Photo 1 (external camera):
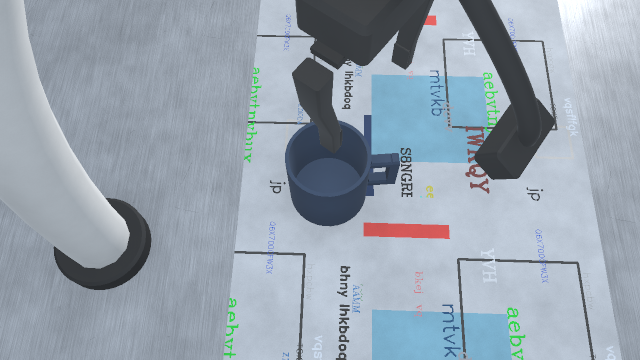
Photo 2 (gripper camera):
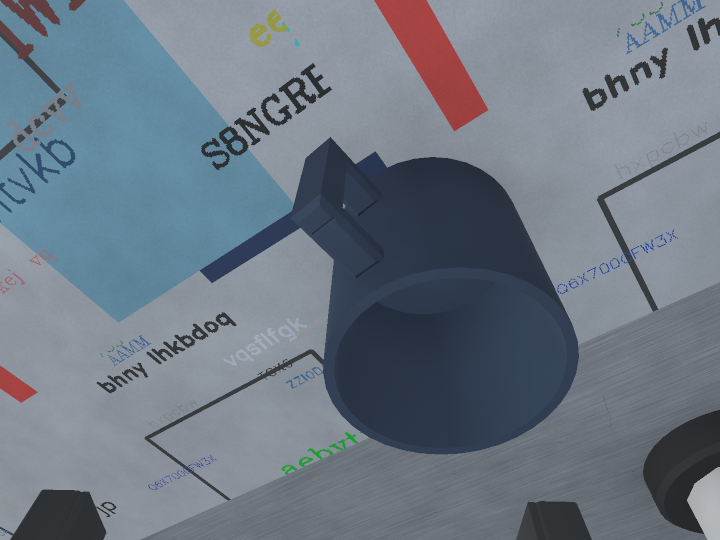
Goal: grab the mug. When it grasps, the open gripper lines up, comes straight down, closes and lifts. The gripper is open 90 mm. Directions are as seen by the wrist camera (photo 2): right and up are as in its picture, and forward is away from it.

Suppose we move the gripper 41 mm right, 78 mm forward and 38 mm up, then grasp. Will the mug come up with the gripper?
Yes

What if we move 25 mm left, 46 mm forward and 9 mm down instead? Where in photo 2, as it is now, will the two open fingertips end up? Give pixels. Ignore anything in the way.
(88, 472) and (390, 479)

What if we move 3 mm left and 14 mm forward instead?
(114, 485) and (489, 494)

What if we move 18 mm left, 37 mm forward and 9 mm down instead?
(99, 484) and (418, 491)
